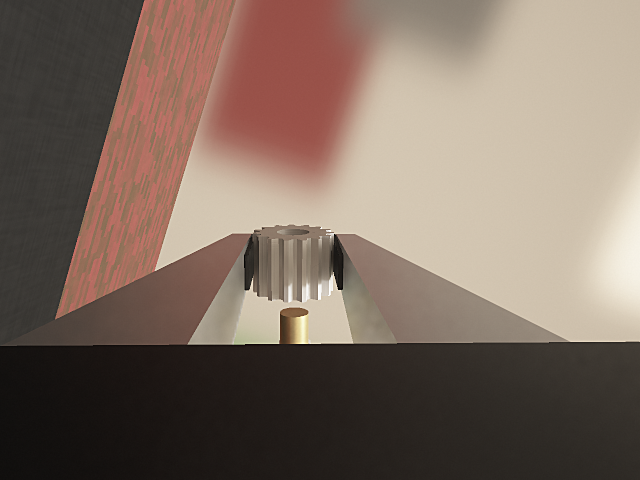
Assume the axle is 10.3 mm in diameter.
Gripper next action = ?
Shift the held cog 2 mm toward the viewer. Then guide it straight on.
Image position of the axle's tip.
(294, 312)
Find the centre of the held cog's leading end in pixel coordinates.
(293, 289)
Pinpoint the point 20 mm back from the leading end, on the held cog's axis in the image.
(293, 234)
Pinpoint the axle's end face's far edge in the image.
(294, 307)
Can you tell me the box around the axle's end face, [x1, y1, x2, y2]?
[279, 307, 308, 317]
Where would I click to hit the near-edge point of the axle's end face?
(294, 317)
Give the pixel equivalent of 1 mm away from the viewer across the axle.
1.0
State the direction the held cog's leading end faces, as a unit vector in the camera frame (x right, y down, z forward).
[-0.01, 0.98, 0.21]
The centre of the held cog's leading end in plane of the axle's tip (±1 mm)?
No
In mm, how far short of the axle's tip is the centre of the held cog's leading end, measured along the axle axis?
8 mm
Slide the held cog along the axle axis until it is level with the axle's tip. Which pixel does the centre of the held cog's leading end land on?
(293, 310)
